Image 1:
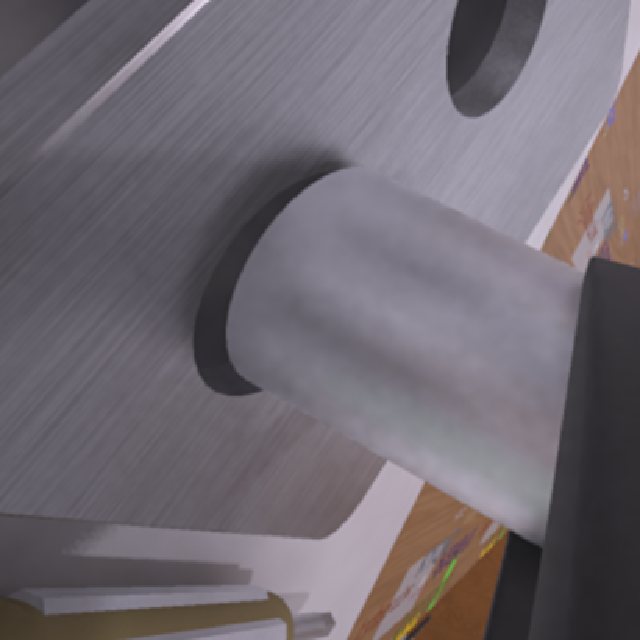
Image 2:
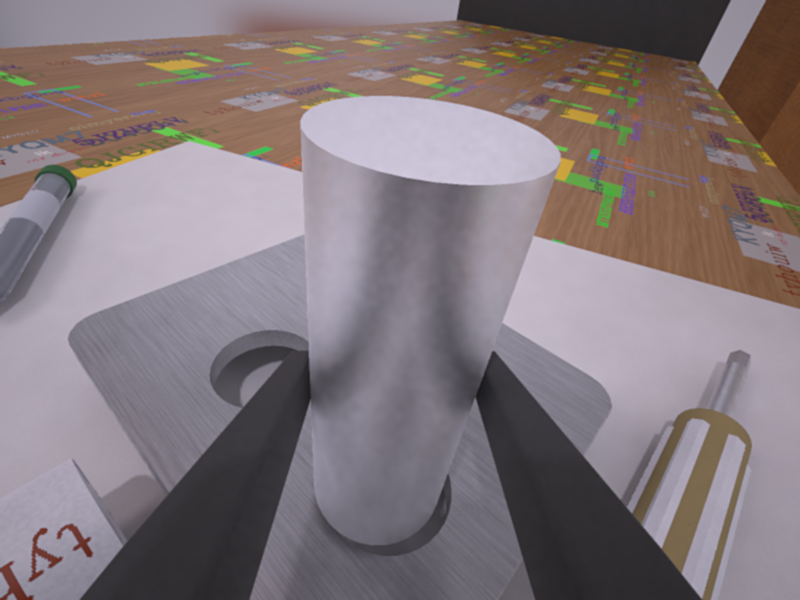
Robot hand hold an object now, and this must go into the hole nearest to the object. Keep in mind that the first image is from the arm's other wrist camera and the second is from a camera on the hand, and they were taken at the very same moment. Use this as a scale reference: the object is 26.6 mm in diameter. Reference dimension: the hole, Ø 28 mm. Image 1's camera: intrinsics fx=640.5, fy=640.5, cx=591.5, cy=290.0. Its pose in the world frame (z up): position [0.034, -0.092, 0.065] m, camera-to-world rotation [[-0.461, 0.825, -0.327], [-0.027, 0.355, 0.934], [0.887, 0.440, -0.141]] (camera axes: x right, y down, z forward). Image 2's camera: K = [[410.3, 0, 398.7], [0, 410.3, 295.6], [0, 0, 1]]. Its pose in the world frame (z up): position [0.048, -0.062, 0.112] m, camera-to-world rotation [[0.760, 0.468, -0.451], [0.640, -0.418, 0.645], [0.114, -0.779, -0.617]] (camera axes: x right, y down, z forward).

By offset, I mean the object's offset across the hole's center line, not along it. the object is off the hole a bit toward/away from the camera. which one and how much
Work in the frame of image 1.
toward, 1 mm
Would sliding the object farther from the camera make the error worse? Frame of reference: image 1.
No
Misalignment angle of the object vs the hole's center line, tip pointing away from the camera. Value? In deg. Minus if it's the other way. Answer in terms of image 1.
0
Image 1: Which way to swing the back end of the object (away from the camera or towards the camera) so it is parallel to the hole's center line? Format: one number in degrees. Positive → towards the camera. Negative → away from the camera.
0
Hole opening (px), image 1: (299,285)
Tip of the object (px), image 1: (324,277)
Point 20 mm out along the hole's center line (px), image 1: (449,366)
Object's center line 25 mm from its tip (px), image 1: (518,380)
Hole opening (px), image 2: (387,484)
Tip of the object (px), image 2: (377,476)
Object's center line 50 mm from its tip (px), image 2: (406,292)
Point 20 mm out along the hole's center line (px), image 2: (398,430)
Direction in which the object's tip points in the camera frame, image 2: [-0.11, 0.78, 0.62]
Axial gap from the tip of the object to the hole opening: 3 mm
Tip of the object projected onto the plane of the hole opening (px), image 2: (376,482)
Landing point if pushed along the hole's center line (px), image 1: (304,266)
